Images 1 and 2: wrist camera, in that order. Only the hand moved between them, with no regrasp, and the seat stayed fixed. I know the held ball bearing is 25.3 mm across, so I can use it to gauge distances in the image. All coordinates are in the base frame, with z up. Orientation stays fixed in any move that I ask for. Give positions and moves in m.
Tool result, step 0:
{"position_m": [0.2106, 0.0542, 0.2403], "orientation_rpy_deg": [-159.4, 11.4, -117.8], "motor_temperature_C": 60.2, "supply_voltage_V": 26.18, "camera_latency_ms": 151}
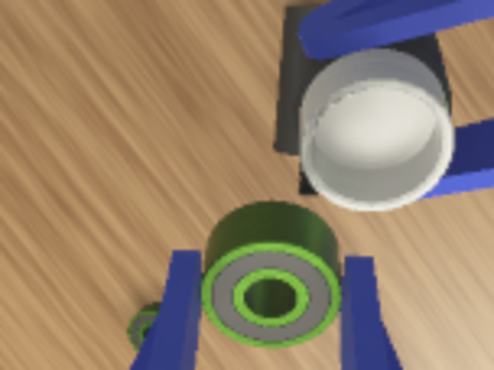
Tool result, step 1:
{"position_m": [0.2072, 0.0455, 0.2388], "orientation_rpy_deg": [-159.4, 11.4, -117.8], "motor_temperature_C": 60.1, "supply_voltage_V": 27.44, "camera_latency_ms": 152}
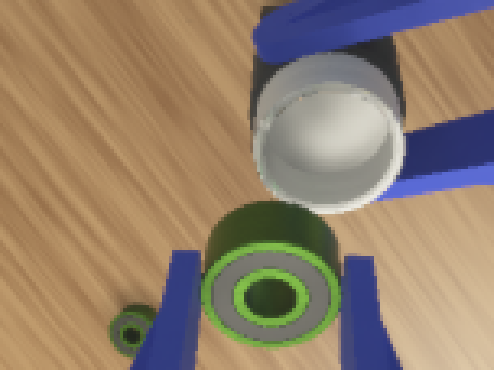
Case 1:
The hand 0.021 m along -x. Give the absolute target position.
[0.1862, 0.0455, 0.2388]
